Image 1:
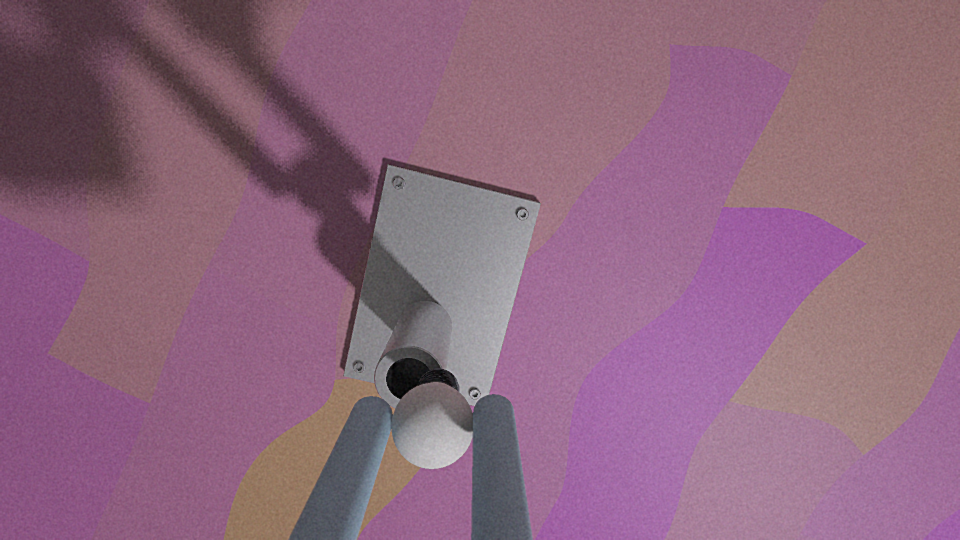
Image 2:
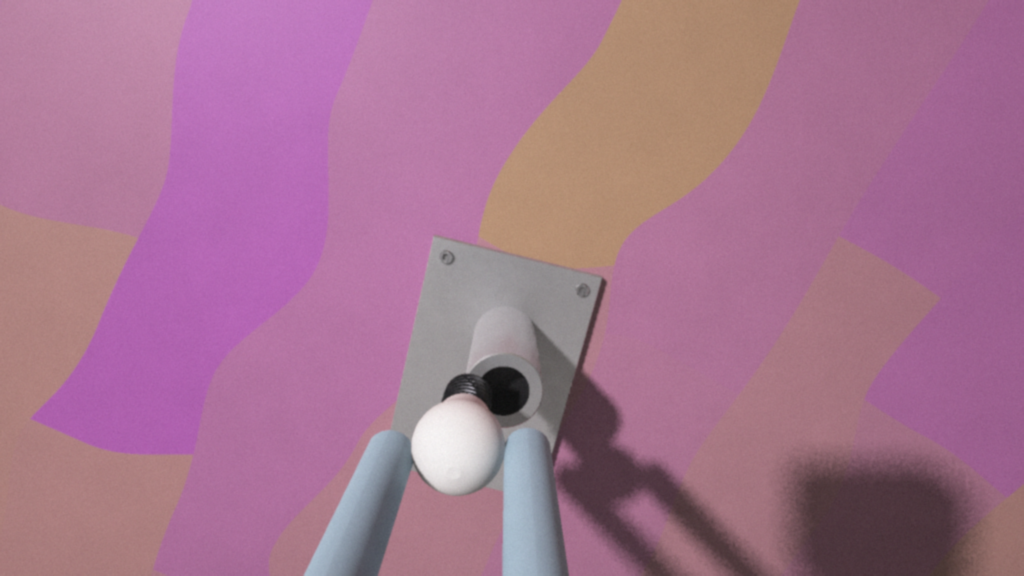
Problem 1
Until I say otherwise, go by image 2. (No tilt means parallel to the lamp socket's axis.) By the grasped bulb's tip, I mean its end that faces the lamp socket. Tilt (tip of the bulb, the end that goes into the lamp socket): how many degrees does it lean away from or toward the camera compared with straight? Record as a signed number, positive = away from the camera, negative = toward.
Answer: -4°
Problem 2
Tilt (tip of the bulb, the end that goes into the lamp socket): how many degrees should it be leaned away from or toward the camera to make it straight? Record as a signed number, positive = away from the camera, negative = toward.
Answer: 4°
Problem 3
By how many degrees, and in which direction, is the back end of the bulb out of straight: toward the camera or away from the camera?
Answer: 4°, away from the camera
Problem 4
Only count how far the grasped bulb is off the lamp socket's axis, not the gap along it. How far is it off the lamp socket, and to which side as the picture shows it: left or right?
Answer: 8.7 mm to the left
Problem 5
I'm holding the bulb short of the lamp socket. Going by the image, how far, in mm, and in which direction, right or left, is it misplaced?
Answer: 8.7 mm, left
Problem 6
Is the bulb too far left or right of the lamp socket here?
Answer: left
